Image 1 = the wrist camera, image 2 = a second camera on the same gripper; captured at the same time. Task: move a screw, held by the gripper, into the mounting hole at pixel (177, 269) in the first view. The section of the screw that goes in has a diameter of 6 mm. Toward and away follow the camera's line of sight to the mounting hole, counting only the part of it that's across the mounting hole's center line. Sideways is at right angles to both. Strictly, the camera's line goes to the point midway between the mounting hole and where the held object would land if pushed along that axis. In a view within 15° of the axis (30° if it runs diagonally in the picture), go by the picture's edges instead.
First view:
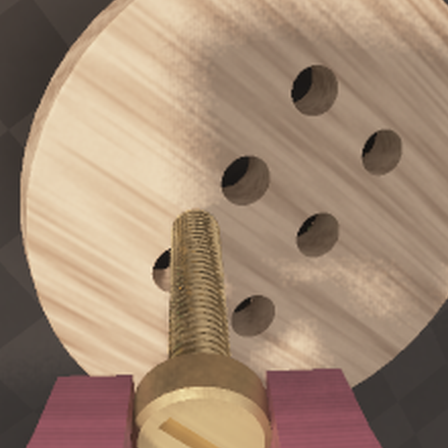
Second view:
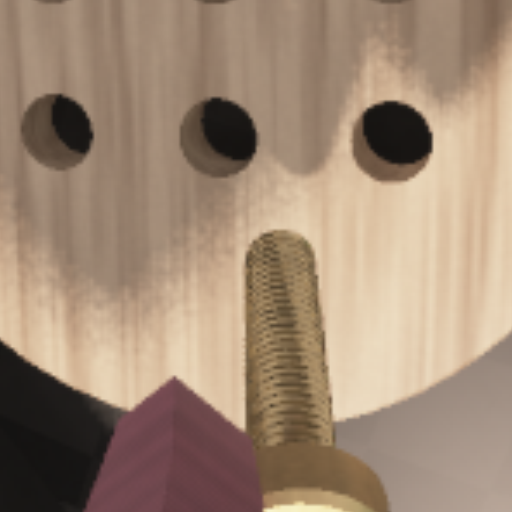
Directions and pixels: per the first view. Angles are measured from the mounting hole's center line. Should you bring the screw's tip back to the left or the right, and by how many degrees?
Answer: The left, 17°
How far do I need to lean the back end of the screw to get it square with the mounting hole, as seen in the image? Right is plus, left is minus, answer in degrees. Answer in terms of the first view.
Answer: 17°
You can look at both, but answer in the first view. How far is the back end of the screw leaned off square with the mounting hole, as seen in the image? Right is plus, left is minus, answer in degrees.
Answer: -17°
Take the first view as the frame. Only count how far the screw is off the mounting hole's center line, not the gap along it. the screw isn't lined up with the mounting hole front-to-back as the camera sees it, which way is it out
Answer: forward, toward the camera
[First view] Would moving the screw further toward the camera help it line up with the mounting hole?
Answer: No
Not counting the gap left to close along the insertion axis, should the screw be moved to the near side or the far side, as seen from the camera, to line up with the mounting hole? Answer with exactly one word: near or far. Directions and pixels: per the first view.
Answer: far
